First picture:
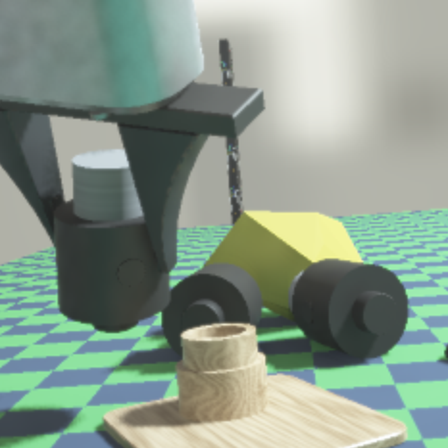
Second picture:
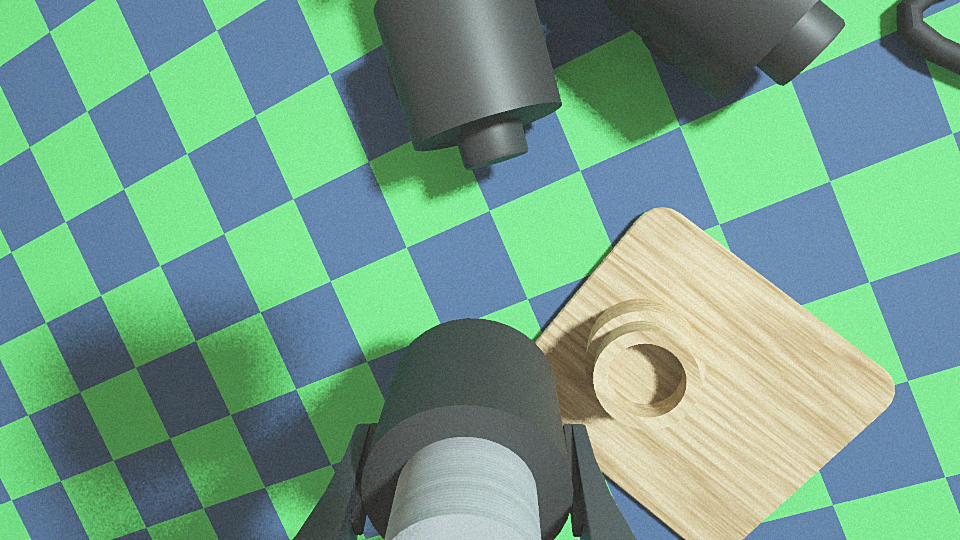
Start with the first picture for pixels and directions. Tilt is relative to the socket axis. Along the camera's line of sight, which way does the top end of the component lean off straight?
Toward the camera
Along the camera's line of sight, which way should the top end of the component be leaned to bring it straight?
Away from the camera
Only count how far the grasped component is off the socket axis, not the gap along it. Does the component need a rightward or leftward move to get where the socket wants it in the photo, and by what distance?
Rightward, 29 mm
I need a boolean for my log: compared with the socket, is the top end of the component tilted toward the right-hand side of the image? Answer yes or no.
yes
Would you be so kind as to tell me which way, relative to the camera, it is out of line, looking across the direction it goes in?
Away from the camera
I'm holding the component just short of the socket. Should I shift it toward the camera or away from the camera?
I should shift it toward the camera.
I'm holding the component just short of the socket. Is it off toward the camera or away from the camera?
It's off away from the camera.
